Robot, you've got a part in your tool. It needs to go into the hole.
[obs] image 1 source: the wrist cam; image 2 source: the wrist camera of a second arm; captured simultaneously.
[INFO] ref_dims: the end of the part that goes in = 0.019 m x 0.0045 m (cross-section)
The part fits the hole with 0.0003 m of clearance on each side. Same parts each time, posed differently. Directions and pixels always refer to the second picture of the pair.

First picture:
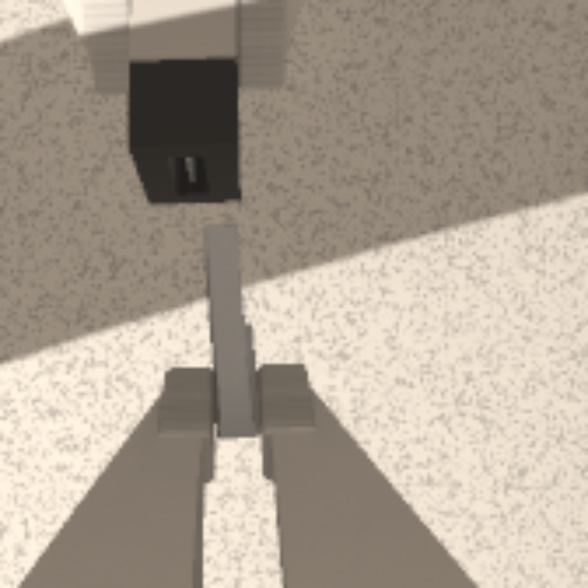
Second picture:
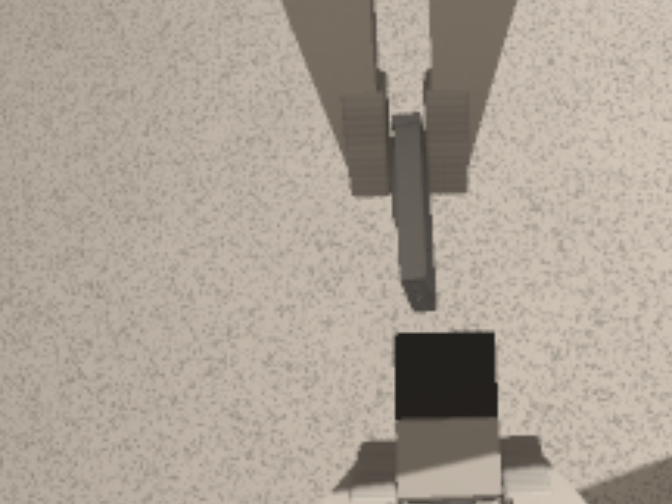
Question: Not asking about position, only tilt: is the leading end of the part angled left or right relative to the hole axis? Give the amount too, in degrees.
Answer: Right, 2°
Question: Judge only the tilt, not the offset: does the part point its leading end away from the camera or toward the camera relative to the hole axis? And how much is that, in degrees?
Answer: Toward, 3°
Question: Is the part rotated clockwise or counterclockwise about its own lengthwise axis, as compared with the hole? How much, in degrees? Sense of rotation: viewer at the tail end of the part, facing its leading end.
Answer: Clockwise, 3°
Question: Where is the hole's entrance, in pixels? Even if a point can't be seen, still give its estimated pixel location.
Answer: (446, 351)

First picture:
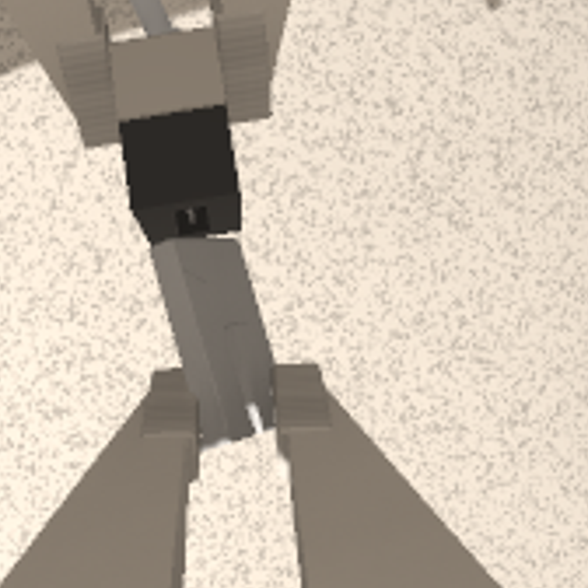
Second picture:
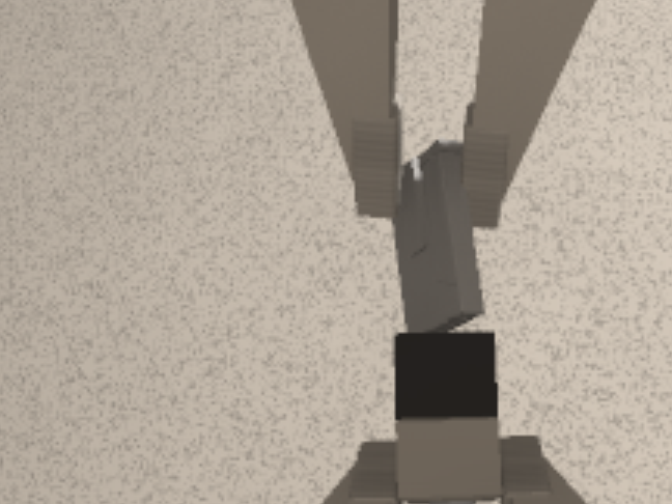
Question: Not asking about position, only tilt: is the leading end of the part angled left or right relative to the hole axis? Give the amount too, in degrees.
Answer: Right, 7°
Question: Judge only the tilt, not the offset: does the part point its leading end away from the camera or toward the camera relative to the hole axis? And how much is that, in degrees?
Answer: 0°
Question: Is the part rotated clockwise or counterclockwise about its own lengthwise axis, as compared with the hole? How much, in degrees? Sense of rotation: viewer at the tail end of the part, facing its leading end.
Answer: Counterclockwise, 31°
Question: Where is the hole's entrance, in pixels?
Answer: (446, 351)

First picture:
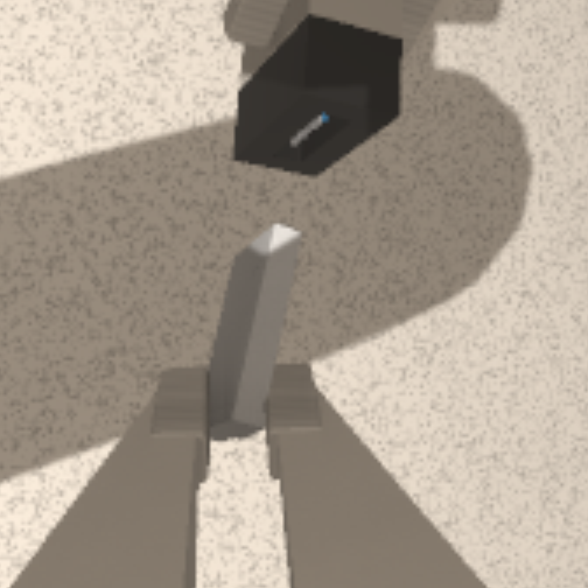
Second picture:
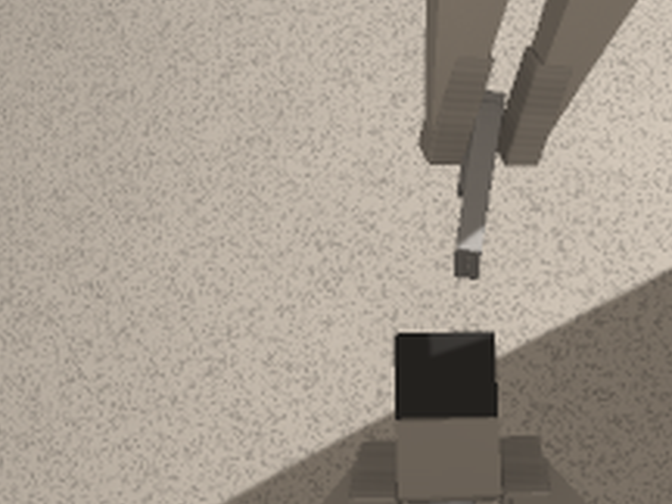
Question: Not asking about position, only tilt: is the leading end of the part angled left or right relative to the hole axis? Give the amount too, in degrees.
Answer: Left, 9°
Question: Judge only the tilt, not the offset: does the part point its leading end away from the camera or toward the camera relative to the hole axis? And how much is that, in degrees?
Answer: Away, 1°
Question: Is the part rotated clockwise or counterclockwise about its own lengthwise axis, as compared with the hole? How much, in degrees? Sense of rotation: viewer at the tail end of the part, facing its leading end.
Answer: Counterclockwise, 1°
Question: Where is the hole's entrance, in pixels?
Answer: (446, 351)

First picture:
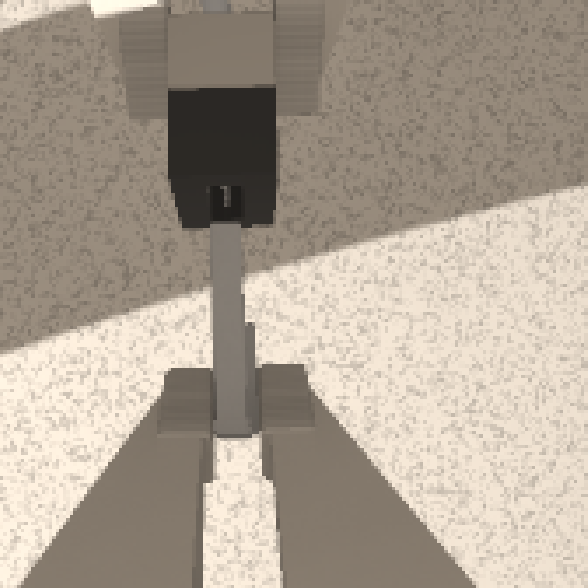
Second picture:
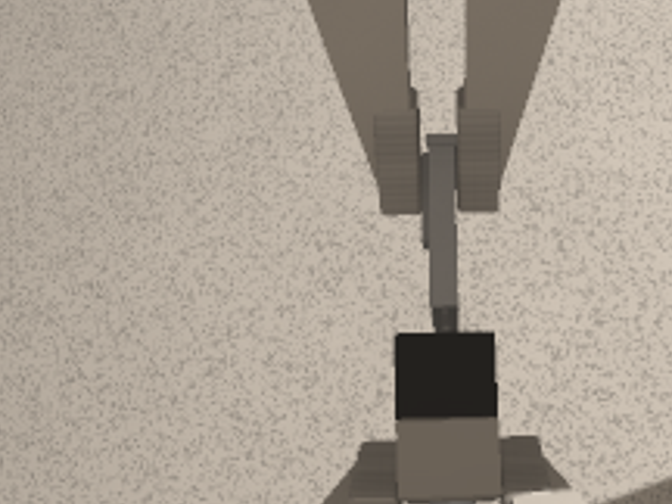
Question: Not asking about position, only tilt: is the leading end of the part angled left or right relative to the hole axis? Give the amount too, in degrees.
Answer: 0°
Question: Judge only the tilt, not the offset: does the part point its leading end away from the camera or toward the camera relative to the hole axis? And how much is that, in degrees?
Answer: 0°
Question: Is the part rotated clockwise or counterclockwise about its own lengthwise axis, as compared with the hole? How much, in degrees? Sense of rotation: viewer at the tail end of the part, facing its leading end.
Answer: 0°
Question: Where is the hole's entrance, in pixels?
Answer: (446, 351)

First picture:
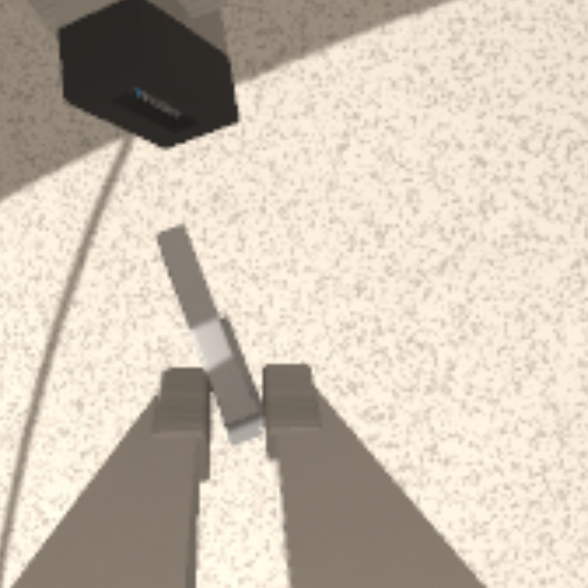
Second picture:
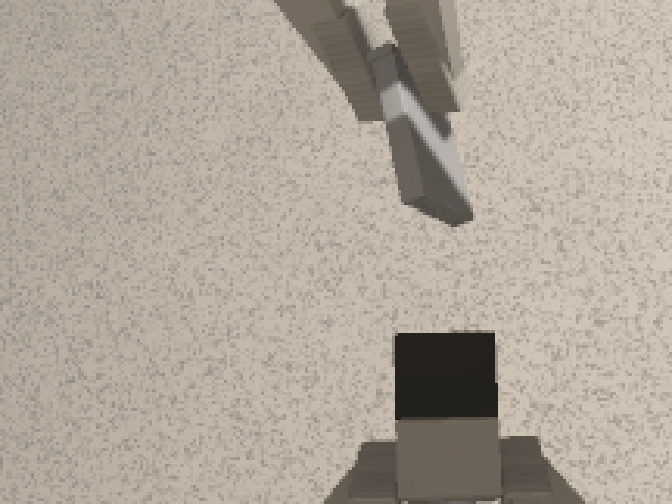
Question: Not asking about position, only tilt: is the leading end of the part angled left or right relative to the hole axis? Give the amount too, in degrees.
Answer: Right, 12°
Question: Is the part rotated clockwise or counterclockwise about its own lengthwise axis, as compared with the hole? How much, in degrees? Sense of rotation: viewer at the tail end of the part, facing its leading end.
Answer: Clockwise, 27°
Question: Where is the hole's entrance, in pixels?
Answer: (446, 351)
